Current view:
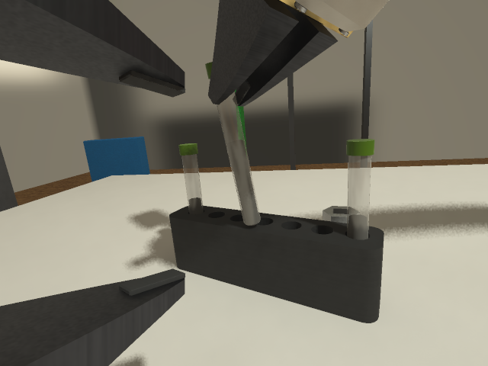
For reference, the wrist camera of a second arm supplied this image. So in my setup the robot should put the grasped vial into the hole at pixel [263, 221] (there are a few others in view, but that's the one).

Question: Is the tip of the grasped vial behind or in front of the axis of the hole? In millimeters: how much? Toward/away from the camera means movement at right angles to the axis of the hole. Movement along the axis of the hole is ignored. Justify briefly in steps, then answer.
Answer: Leading end at (252, 221), hole at (263, 221)
Gap along the axis ≈ 3.9 mm
Pushed straight in, it lands at (252, 226)
Its miss has a component of 4.7 px toward the viewer
Scale that way ≈ 0.56 px/mm
Offset = 4.7 / 0.56 = 8.4 mm
So: 8.4 mm in front
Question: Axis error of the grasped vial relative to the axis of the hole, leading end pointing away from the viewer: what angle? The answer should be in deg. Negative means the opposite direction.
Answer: 8
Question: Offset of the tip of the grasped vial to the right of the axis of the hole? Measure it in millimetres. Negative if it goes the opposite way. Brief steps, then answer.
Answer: Leading end at (252, 221), hole at (263, 221)
Gap along the axis ≈ 3.9 mm
Pushed straight in, it lands at (252, 226)
Its miss has a component of 11.3 px to the left
Scale that way ≈ 1.41 px/mm
Offset = 11.3 / 1.41 = 8.0 mm
So: -8.0
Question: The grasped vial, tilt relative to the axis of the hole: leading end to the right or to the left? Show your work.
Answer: Leading end at (252, 221)
50 mm back along its center line: (237, 152)
If it were straight, that would be at (247, 149)
The difference has a component of 9.4 px to the left
At about 1.57 px/mm, that's 9.4 / 1.57 = 6.0 mm
Its top leans asin(6.0 / 50) = 7° that way, so its leading end points to the right
So: Right
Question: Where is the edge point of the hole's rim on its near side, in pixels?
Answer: (264, 225)
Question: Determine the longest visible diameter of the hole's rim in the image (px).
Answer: 19
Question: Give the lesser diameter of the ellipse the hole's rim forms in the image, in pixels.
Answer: 7
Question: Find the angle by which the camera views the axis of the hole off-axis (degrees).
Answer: 67
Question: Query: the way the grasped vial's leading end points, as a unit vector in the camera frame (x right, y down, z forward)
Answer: [0.20, 0.91, 0.36]
